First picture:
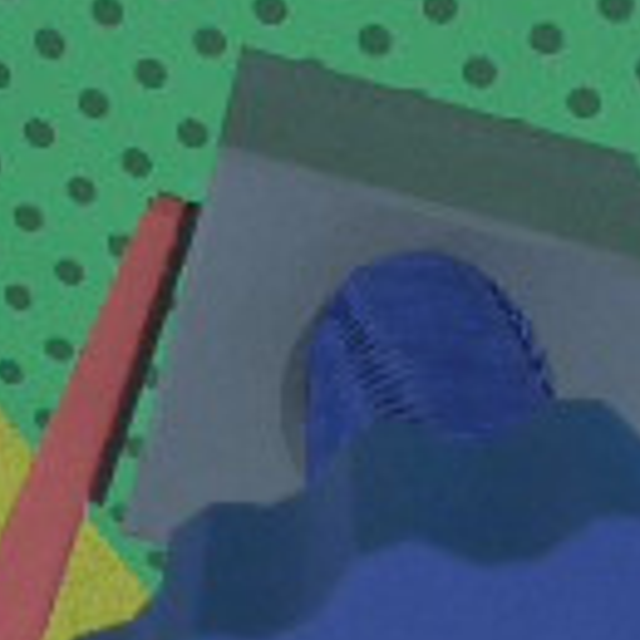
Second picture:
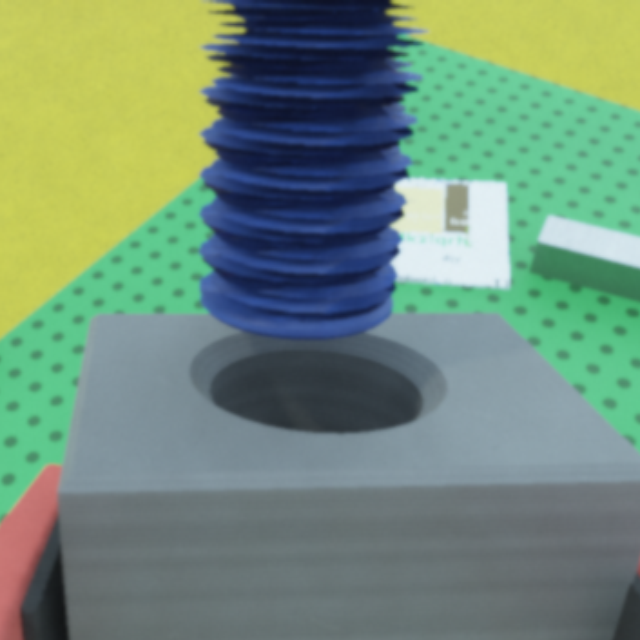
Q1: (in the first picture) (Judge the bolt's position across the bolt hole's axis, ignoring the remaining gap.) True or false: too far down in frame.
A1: False
